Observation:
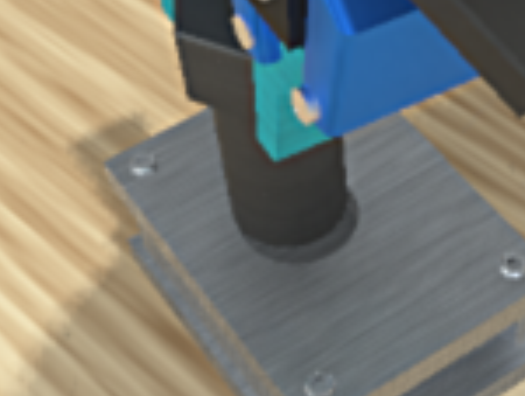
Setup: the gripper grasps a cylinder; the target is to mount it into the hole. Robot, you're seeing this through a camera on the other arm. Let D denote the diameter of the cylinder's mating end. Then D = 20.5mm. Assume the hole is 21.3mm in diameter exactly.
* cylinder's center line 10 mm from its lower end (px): (285, 170)
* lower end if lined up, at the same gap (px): (298, 211)
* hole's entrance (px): (298, 214)
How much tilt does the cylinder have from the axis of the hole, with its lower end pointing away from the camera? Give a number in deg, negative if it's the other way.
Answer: 0
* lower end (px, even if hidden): (289, 207)
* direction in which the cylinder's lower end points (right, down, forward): [0.03, 0.56, 0.83]
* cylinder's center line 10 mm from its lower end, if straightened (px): (285, 170)
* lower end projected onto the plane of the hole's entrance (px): (290, 210)
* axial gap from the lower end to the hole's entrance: 0.09 cm
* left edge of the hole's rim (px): (238, 222)
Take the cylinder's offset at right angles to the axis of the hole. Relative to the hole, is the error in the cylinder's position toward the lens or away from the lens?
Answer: Away from the lens
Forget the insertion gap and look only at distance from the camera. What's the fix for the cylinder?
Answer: Move it toward the camera.
